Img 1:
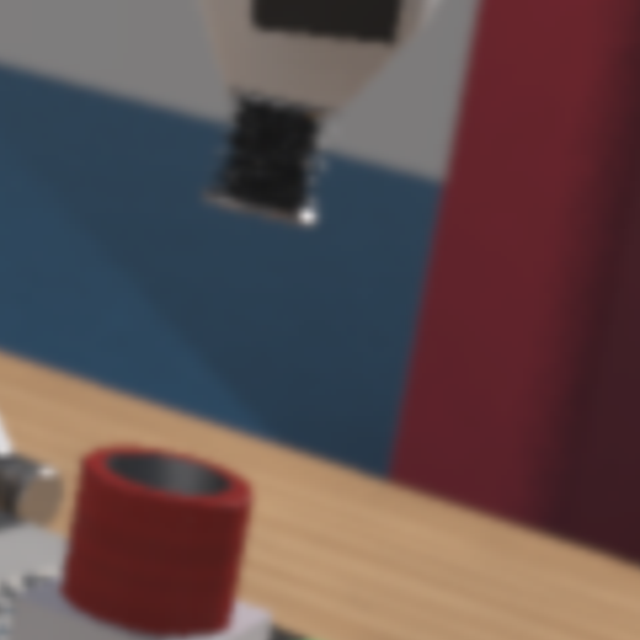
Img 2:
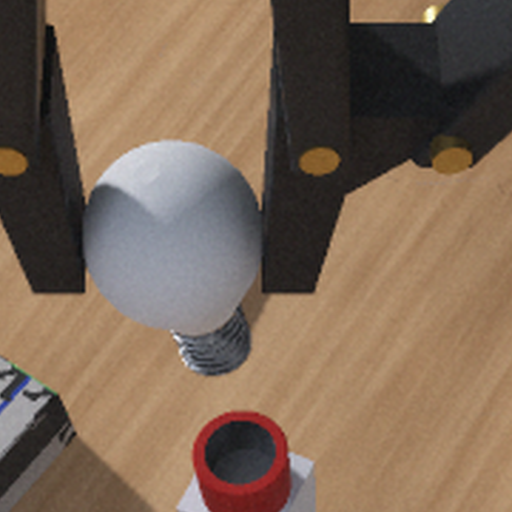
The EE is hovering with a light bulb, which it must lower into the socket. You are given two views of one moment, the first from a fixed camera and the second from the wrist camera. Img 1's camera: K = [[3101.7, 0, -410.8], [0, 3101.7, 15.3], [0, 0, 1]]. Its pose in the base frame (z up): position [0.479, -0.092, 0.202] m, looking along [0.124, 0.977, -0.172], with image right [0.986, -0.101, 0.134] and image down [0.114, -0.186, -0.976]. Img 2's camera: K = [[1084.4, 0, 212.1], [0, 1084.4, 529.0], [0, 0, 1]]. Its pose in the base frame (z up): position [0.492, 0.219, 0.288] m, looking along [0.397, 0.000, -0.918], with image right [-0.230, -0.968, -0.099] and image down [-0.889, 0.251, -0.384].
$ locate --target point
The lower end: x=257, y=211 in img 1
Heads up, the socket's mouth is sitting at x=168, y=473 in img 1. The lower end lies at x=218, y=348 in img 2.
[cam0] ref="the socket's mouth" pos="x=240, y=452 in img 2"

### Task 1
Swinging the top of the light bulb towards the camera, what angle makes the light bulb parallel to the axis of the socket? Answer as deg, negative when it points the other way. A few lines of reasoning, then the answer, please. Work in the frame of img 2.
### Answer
Lower end at x=218, y=348
30 mm back along its center line: x=167, y=224
If it were straight, that would be at x=197, y=231
The difference has a component of 14.6 px further from the camera
At about 5.82 px/mm, that's 14.6 / 5.82 = 2.5 mm
Its top leans asin(2.5 / 30) = 5° that way, so its lower end points nearer to the camera
Answer: 5
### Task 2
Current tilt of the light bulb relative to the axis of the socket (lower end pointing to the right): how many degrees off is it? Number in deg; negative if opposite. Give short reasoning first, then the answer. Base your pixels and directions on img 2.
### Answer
Lower end at x=218, y=348
30 mm back along its center line: x=167, y=224
If it were straight, that would be at x=197, y=231
The difference has a component of 28.5 px to the left
At about 7.21 px/mm, that's 28.5 / 7.21 = 4.0 mm
Its top leans asin(4.0 / 30) = 8° that way, so its lower end points to the right
Answer: 8
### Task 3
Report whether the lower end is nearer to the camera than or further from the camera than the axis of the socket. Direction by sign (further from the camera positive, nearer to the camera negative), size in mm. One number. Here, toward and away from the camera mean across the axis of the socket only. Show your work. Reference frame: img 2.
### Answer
Img 2: lower end at x=218, y=348, socket at x=240, y=452
Img 1: lower end at x=257, y=211, socket at x=168, y=473
Let g be the gap along the axis, d the offset away from img 2's camera, and s the offset to the right in img 2
s ≈ -0.7 mm
In img 2 it looks 17.3 mm out along the axis: 0.46 g + 0.89 d = 17.3
In img 1 it looks 28.2 mm out along the axis: 0.96 g + 0.07 d - 0.28 s = 28.2
Solving: g = 28.8 mm, d = 4.5 mm
Answer: 4.5
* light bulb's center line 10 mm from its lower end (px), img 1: x=279, y=116
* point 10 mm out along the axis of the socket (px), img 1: x=184, y=382
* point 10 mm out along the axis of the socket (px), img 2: x=235, y=426
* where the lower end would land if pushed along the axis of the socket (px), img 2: x=232, y=431
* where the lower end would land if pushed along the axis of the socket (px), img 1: x=210, y=477
